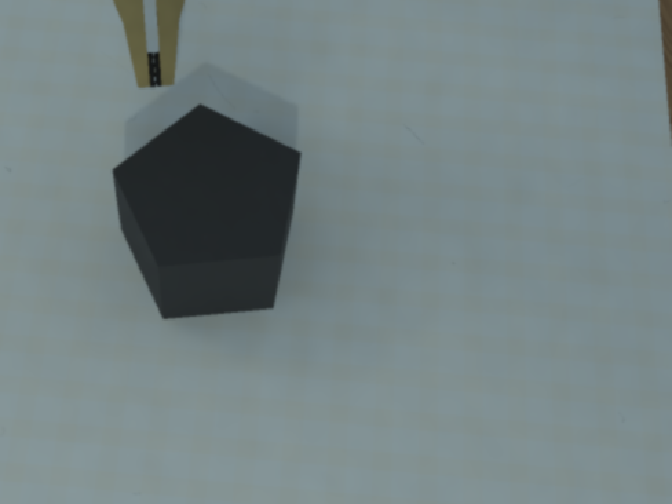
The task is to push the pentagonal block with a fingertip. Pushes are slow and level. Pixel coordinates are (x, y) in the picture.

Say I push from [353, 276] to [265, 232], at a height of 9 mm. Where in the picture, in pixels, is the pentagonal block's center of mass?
[210, 218]

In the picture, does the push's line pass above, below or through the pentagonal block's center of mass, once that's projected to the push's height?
Above it

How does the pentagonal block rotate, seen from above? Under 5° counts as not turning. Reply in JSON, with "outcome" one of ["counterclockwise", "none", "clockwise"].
{"outcome": "counterclockwise"}
